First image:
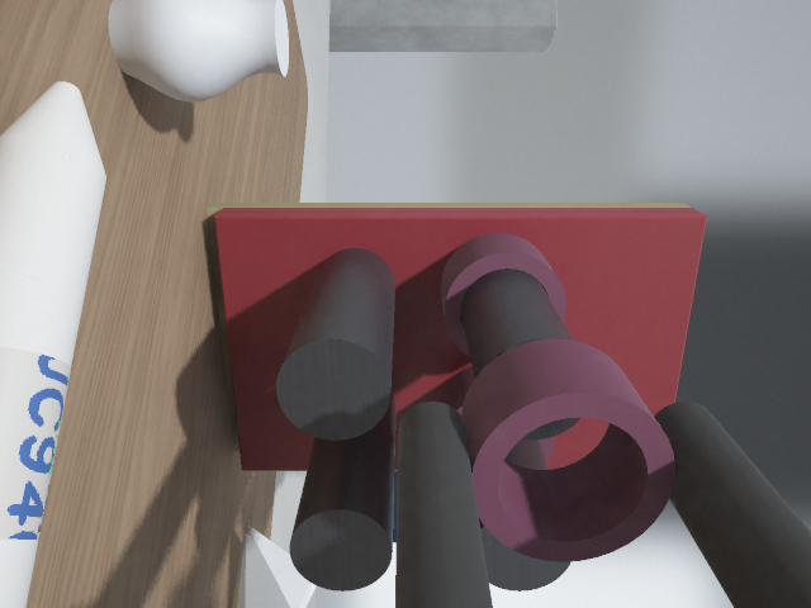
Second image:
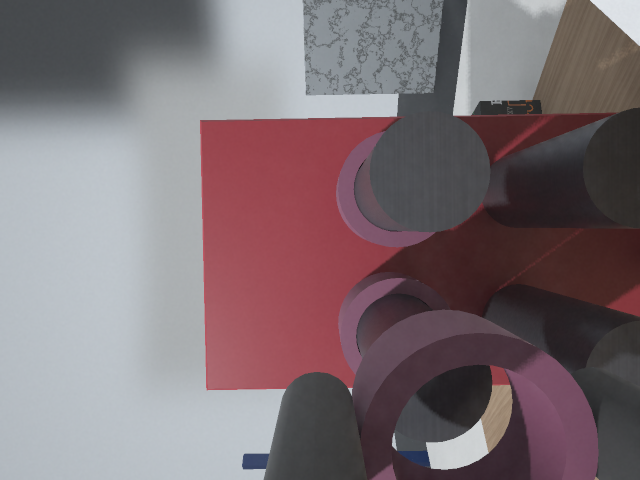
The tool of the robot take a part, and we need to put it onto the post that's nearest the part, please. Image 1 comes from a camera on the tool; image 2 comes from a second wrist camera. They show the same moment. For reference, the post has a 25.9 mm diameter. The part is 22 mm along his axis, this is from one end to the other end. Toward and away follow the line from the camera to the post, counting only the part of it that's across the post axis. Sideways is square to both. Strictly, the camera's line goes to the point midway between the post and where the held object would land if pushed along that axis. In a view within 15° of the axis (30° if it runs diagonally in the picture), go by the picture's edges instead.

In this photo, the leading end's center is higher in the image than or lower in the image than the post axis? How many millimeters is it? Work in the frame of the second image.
0.2 mm lower
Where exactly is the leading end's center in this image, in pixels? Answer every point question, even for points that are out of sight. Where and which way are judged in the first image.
x=547, y=416
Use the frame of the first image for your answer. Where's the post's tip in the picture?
x=536, y=391
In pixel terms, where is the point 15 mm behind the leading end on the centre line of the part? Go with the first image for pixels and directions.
x=563, y=458
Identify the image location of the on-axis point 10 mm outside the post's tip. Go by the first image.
x=544, y=414
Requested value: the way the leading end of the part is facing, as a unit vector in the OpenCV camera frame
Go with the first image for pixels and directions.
[0.00, -0.36, 0.93]
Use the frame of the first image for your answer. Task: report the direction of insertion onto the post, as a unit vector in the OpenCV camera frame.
[0.00, -0.36, 0.93]
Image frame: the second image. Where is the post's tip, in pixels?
x=432, y=383
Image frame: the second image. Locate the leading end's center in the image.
x=444, y=402
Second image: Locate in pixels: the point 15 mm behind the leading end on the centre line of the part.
x=466, y=433
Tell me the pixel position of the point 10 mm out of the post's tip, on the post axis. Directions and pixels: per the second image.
x=443, y=399
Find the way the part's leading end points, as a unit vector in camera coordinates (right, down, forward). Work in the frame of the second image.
[0.00, -0.02, 1.00]
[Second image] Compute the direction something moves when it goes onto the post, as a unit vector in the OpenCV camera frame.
[0.00, -0.03, 1.00]
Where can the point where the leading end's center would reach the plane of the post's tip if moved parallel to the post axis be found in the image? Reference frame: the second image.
x=431, y=384
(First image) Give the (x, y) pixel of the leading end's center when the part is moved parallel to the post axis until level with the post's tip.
x=537, y=390
